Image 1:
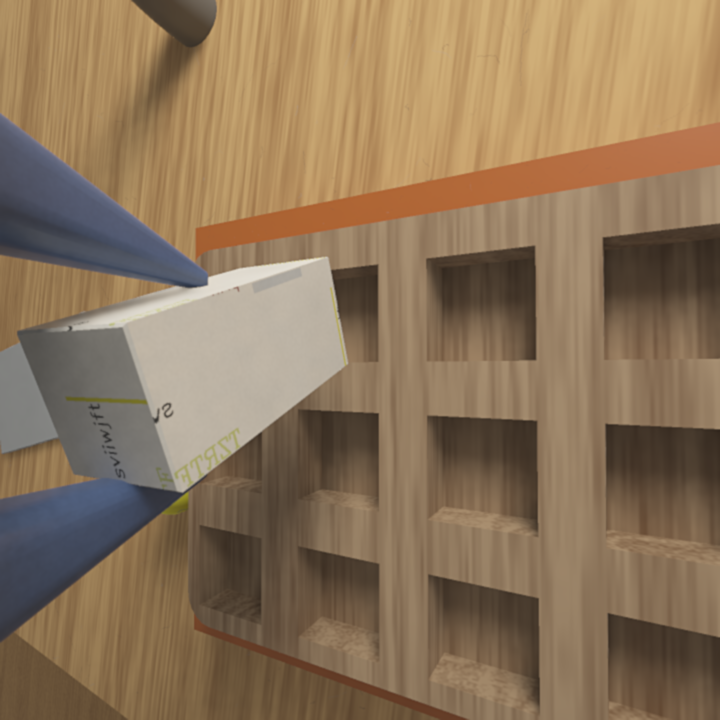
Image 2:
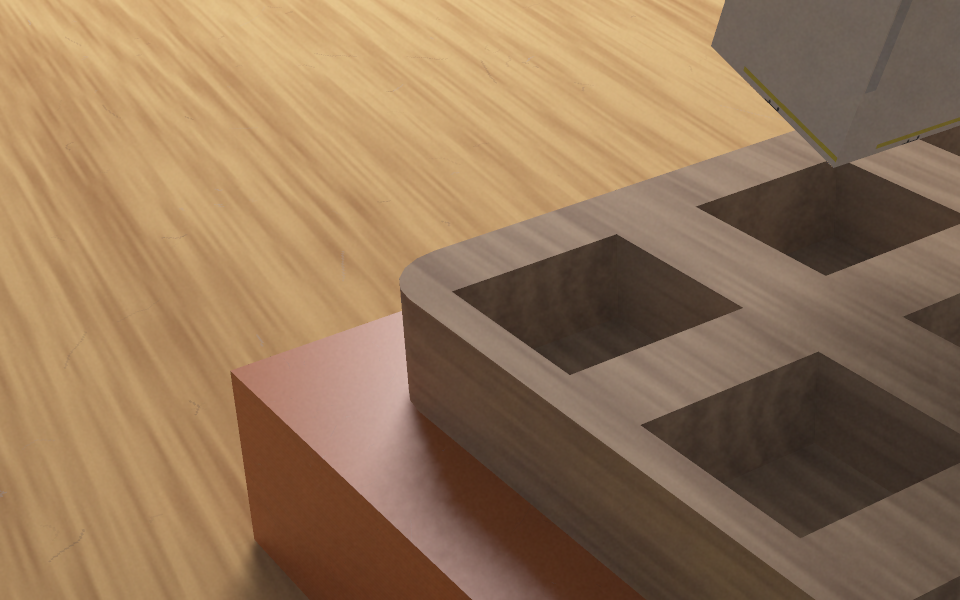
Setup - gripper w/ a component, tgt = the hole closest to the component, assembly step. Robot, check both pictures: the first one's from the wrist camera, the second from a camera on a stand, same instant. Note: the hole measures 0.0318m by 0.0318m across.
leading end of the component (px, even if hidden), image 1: [294, 314]
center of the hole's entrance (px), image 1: [336, 315]
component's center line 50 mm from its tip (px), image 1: [162, 378]
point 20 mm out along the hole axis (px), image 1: [302, 309]
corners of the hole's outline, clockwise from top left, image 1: [298, 273], [378, 264], [378, 362], [298, 362]
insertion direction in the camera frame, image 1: [0.47, 0.02, 0.88]
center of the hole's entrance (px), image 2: [831, 212]
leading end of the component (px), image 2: [844, 84]
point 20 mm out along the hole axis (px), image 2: [837, 99]
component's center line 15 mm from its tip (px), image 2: [873, 7]
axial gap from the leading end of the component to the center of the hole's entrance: 2.32 cm
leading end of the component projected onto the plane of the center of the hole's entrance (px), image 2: [837, 217]
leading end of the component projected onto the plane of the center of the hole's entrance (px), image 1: [334, 321]
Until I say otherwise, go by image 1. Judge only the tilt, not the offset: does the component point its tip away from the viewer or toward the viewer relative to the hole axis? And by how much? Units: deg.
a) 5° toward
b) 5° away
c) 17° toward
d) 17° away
b
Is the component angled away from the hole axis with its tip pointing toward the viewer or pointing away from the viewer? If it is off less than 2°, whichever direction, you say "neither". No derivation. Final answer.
away
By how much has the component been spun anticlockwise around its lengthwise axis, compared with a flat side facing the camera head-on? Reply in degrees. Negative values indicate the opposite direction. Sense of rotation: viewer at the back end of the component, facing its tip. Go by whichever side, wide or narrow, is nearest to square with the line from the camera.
-18
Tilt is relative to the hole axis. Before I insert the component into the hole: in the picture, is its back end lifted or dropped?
Dropped
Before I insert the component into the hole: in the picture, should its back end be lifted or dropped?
Lifted
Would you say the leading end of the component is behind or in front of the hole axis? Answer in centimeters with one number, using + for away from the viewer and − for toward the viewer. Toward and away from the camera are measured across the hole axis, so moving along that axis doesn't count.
0.01
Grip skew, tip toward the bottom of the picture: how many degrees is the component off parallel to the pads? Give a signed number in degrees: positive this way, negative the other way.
-21
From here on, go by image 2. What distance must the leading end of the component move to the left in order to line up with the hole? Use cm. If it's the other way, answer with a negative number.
0.10
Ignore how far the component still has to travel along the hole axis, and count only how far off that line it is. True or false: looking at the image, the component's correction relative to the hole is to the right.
False
